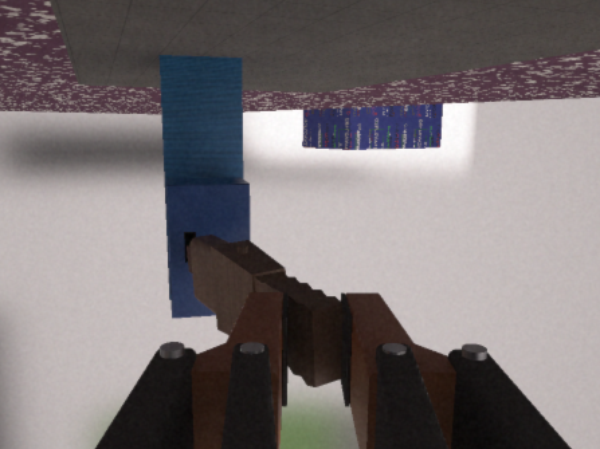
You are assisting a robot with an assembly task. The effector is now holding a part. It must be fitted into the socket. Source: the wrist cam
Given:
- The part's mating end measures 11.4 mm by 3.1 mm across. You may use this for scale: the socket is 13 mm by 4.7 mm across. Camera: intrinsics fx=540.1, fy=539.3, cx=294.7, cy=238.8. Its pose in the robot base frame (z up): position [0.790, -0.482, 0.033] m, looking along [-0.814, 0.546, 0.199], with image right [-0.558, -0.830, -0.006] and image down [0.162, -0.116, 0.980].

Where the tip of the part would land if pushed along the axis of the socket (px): [190, 257]

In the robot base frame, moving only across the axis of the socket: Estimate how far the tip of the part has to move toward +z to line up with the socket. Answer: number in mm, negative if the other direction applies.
-4.5

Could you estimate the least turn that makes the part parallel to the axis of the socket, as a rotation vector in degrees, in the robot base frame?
[0, 0, 17]
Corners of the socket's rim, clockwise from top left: [184, 232], [195, 232], [196, 261], [185, 261]

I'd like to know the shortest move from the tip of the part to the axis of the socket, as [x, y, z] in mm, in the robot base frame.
[0.0, 0.0, -4.5]
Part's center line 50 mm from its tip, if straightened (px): [195, 291]
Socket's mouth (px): [190, 247]

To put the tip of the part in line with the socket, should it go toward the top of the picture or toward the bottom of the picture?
Up

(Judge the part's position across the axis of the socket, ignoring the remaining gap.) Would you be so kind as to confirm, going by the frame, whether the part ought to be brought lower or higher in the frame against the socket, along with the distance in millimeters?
Higher, 4.5 mm

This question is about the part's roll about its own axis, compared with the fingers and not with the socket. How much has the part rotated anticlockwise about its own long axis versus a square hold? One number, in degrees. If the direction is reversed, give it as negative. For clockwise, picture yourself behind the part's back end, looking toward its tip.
3
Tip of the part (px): [190, 257]

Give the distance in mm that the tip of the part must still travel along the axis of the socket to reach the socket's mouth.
Hard to tell from nearly end-on: probably 0 to 13 mm. A look from the side would help.
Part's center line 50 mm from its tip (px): [237, 287]
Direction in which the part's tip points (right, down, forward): [-0.49, -0.18, 0.85]

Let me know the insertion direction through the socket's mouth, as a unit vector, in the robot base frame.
[-0.69, 0.73, 0.00]
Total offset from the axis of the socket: 4.5 mm
